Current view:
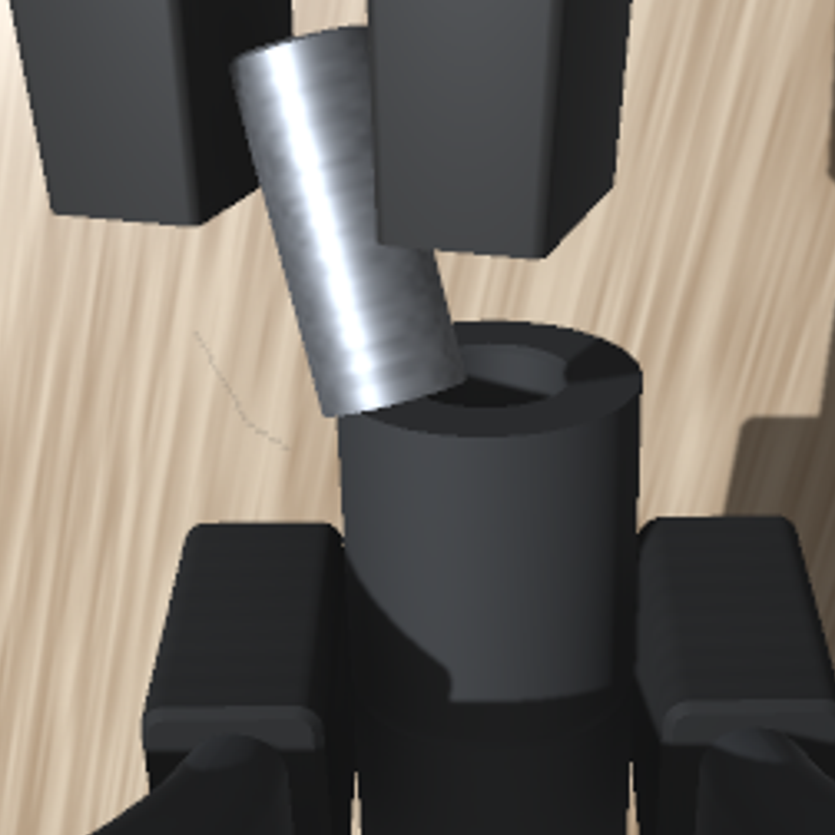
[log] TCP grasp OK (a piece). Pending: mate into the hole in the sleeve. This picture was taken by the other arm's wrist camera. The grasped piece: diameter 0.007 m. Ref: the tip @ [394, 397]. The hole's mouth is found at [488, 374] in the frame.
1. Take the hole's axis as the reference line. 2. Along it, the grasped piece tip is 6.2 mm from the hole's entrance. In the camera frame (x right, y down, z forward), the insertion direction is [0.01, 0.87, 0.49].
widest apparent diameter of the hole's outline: 154 px
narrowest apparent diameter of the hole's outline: 58 px
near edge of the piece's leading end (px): [387, 405]
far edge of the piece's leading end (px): [401, 390]
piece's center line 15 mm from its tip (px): [310, 75]
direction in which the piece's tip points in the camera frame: [0.24, 0.95, 0.20]
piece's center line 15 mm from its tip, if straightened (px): [381, 72]
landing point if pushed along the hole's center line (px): [399, 515]

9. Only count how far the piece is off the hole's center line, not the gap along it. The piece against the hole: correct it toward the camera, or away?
away

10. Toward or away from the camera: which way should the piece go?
Away from the camera

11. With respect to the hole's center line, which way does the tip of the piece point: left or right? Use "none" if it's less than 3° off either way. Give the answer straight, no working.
right

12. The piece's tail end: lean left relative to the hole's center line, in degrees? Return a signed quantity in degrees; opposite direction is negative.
+13

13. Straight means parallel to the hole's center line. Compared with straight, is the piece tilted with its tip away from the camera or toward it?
It's tilted with its tip toward the camera.

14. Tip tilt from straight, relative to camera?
18° toward the camera.
